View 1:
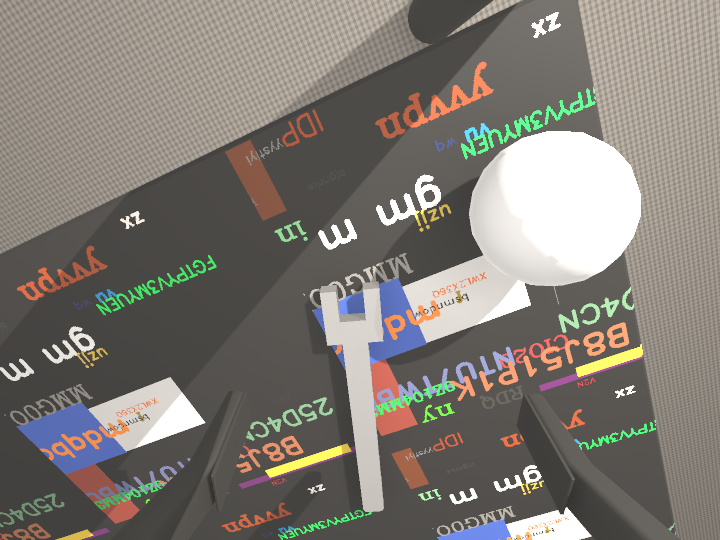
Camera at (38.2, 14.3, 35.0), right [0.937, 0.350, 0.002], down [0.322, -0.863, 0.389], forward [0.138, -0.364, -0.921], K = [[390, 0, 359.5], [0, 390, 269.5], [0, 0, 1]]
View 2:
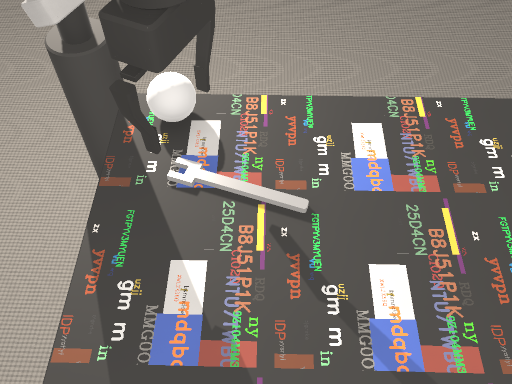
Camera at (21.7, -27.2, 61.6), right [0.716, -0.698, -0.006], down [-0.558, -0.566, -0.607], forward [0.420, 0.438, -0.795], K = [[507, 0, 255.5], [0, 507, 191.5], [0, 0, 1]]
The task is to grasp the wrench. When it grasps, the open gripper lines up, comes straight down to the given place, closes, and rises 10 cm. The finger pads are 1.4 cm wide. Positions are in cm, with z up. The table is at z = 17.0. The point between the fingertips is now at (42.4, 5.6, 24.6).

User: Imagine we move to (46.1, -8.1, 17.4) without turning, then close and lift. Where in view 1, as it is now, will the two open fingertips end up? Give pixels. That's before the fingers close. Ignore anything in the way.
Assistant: (282, 500) and (423, 501)

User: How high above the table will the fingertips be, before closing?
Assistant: 0.4 cm

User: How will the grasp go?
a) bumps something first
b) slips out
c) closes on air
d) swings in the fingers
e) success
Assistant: e

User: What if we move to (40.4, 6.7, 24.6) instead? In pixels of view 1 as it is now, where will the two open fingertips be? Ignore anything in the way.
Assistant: (197, 366) and (482, 369)

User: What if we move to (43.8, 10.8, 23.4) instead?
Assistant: (340, 275) and (624, 279)

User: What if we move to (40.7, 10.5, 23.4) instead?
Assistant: (246, 253) and (535, 257)

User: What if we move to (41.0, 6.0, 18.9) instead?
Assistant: (255, 306) and (452, 309)
